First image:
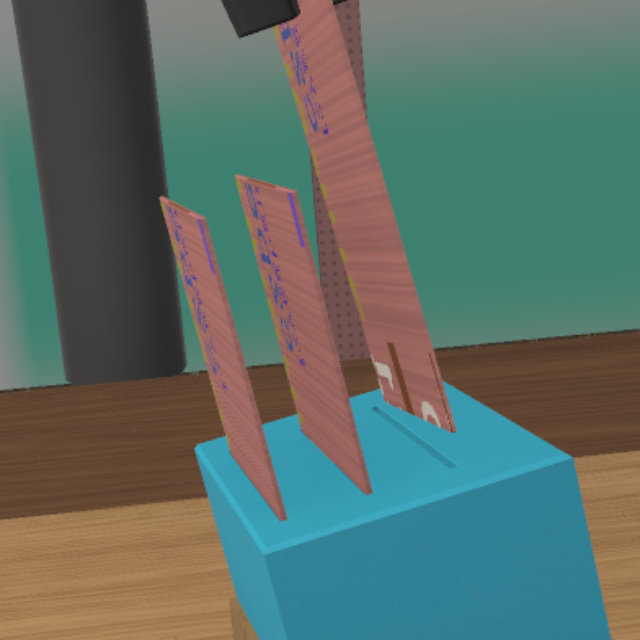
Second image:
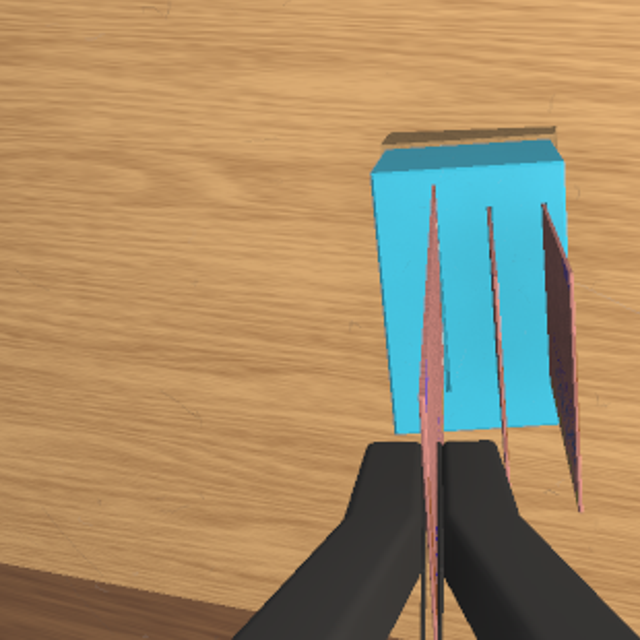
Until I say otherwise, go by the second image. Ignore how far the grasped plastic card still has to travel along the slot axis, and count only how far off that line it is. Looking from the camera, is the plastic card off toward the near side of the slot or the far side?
Near side

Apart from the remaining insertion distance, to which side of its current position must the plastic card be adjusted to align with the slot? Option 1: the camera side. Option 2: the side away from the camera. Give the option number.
2

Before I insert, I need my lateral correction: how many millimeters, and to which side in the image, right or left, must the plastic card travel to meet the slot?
1.6 mm, right

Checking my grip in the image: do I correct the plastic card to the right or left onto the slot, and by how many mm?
Right, 1.6 mm

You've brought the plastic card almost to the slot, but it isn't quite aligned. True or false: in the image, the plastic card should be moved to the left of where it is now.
False

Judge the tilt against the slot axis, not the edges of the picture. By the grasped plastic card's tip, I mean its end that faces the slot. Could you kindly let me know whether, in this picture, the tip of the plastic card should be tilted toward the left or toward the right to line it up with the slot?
The tip should be tilted toward the right.

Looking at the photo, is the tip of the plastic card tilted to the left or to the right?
To the left.

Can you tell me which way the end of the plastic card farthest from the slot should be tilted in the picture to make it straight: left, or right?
Left

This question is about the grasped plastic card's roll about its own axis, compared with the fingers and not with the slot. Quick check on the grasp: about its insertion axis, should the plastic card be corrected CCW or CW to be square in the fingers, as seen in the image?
CW

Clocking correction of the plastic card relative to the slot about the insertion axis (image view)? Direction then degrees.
CCW 2 deg

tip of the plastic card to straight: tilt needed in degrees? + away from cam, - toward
+6°

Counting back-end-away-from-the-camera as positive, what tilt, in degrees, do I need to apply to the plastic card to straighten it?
-6 degrees

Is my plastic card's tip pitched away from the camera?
No.
